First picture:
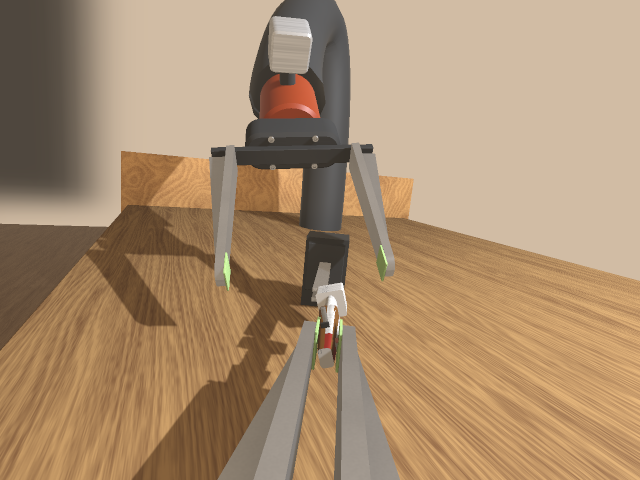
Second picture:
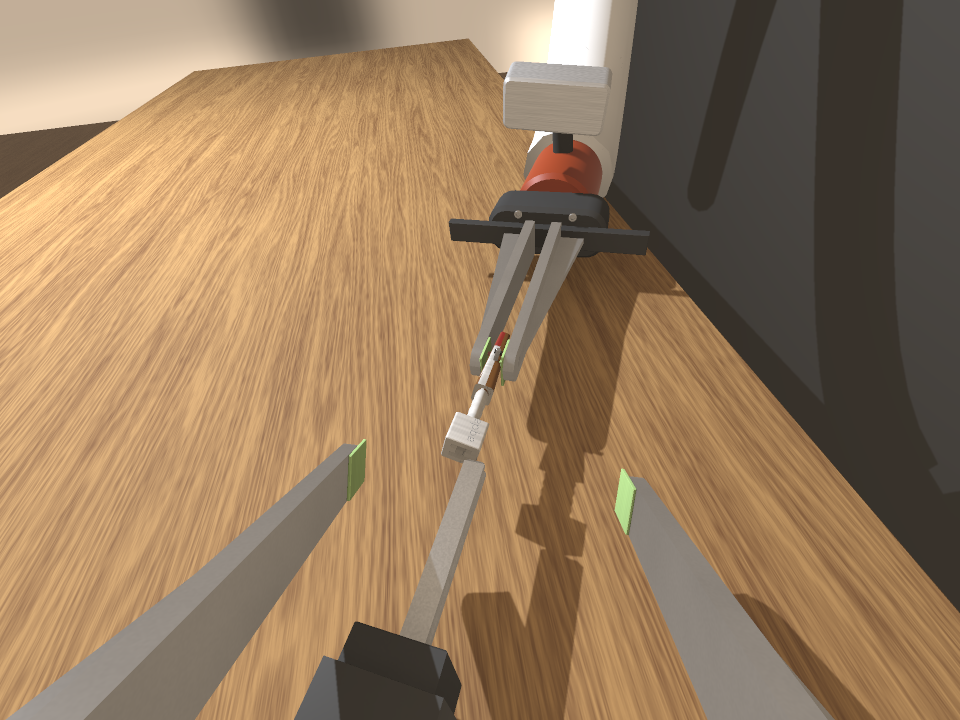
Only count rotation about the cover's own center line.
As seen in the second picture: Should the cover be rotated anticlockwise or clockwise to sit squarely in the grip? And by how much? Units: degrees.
Anticlockwise, 17°

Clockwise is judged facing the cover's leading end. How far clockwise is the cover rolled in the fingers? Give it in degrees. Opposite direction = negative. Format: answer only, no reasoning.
17

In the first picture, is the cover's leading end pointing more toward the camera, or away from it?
Away

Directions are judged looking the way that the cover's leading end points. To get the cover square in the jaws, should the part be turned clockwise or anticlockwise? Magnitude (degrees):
Clockwise, 17°
